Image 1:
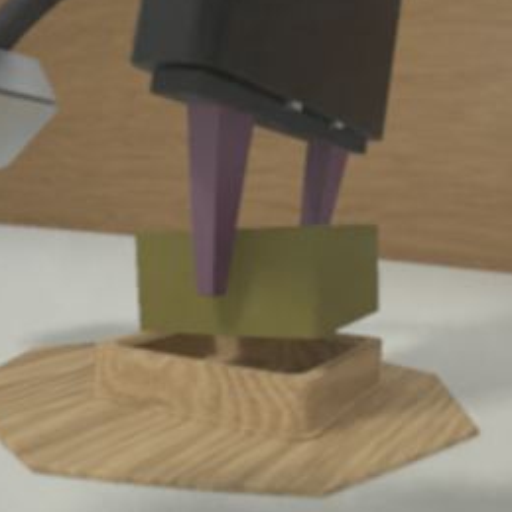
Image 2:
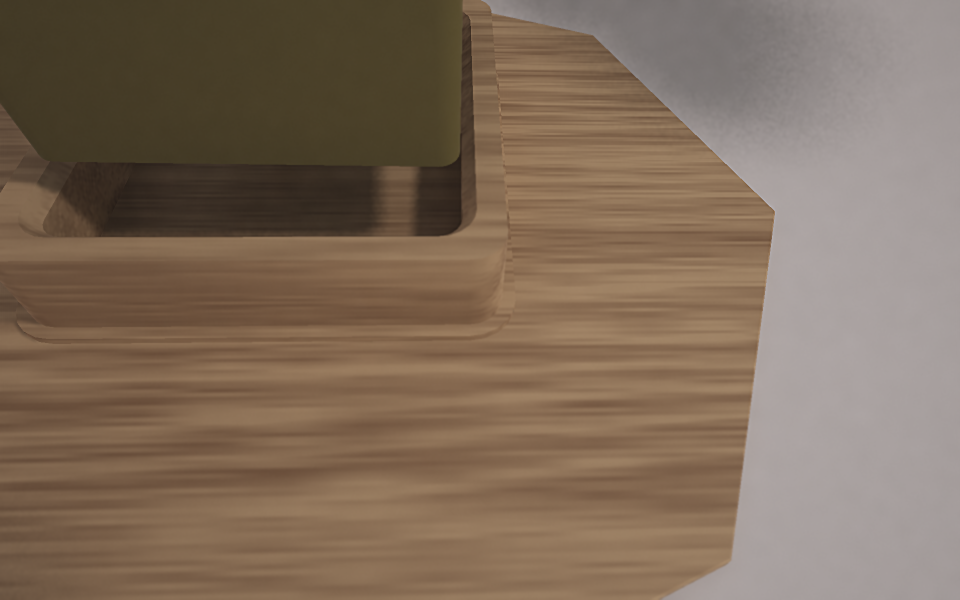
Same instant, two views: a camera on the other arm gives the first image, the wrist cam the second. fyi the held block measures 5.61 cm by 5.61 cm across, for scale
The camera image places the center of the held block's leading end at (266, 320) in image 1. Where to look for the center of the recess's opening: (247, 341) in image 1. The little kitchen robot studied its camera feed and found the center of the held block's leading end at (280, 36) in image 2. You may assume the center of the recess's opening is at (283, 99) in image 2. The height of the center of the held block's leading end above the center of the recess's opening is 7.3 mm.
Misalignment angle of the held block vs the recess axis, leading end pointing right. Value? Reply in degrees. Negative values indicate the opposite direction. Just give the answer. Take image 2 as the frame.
1
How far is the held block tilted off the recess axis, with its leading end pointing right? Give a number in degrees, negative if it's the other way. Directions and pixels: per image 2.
1
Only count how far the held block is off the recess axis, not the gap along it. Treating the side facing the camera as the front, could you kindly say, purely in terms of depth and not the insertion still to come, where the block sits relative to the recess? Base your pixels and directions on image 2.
Behind it
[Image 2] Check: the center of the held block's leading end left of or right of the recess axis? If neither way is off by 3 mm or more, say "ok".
ok
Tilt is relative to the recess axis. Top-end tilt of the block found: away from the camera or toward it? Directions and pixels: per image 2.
The top end is tilted 5° toward the camera.
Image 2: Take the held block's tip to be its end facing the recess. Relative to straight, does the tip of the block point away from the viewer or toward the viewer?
away
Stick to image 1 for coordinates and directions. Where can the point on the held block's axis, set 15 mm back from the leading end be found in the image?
(264, 270)
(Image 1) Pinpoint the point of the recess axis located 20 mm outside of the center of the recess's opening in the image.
(250, 276)
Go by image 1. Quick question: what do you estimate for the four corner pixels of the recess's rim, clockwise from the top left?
(116, 343), (213, 318), (363, 338), (295, 373)
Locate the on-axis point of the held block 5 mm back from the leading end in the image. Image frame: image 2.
(273, 6)
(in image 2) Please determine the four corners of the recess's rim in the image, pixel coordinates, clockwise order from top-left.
(154, 8), (459, 12), (462, 226), (25, 226)
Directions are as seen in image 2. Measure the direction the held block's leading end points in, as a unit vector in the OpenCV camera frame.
[-0.04, 0.54, 0.84]
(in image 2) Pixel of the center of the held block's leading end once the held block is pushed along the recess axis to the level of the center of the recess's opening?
(290, 77)
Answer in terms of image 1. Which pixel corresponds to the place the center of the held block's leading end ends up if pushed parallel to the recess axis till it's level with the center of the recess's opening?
(264, 344)
